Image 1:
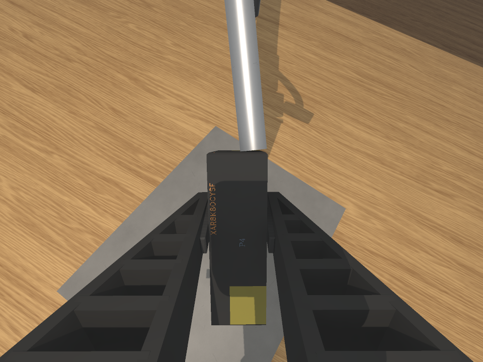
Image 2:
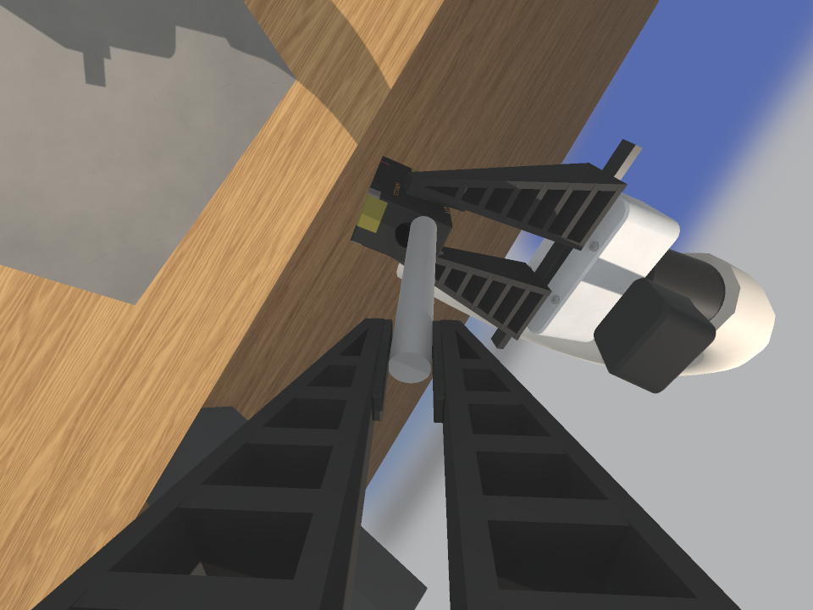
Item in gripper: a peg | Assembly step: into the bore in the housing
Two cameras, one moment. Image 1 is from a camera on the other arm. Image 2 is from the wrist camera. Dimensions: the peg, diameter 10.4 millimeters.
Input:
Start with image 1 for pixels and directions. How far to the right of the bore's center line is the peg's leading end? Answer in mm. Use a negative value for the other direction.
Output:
+5.3
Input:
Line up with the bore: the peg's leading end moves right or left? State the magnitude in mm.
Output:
Left, 5.3 mm
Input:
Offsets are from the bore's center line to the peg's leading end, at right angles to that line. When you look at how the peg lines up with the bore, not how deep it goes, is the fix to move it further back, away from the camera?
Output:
Yes
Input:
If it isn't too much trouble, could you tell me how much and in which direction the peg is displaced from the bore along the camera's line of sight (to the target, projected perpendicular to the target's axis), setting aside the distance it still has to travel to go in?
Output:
4.3 mm toward the camera
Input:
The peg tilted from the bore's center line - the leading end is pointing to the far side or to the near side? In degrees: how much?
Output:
0°
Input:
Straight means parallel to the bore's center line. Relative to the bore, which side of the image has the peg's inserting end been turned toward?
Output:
Right
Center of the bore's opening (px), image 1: [240, 151]
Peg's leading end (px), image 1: [253, 149]
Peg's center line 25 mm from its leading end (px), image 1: [246, 82]
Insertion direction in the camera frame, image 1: [0.01, 0.99, 0.15]
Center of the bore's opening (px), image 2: [408, 235]
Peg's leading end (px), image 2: [423, 228]
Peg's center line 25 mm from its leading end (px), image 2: [420, 261]
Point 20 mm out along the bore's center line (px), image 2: [406, 256]
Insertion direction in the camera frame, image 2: [0.03, -0.52, 0.85]
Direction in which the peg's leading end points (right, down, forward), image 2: [0.08, -0.60, 0.80]
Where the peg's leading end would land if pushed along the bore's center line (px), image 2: [423, 228]
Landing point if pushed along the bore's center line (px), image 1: [253, 151]
